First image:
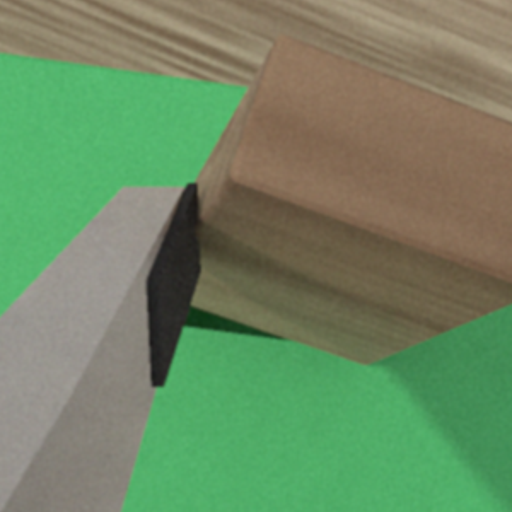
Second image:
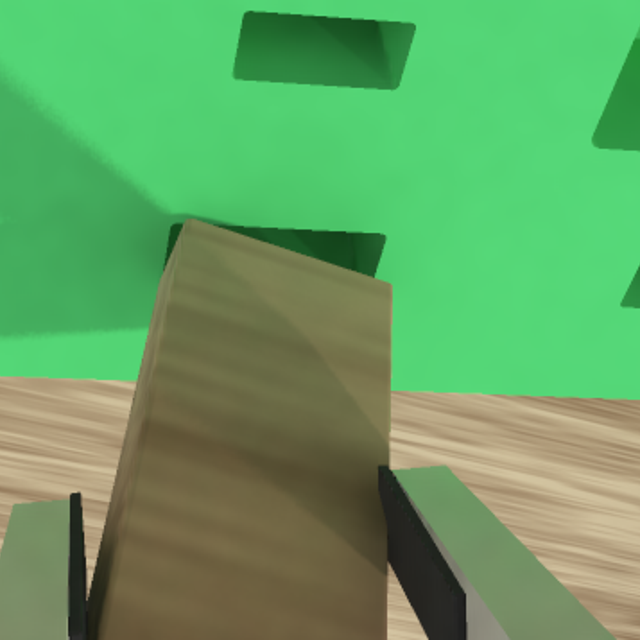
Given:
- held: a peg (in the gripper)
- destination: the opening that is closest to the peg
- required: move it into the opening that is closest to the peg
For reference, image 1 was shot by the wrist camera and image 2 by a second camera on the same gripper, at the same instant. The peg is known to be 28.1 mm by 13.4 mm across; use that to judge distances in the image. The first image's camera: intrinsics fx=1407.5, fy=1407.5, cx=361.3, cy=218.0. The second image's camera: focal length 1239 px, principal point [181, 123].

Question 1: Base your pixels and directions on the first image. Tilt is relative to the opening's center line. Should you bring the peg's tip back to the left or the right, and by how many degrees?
The right, 11°

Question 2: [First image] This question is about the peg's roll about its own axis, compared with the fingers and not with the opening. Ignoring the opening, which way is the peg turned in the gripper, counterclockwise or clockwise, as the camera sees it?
It's turned clockwise in the gripper.

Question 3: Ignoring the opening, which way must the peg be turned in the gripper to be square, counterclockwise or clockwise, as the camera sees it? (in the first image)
It must be turned counterclockwise in the gripper.

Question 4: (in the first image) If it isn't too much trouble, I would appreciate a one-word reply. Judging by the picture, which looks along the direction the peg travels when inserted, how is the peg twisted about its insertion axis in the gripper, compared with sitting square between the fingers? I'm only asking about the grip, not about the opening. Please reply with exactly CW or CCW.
CW

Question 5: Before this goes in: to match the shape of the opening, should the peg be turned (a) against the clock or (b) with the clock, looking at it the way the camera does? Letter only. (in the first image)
a

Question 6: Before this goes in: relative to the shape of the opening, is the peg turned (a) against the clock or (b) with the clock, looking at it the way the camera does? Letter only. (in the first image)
b

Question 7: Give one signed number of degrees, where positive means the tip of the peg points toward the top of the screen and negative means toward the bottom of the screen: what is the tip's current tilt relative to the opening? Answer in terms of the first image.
2

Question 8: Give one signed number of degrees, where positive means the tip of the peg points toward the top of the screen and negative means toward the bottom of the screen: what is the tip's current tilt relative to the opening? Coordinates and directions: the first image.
2

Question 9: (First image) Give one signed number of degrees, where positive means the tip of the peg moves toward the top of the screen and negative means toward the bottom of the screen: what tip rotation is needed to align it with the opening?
-2
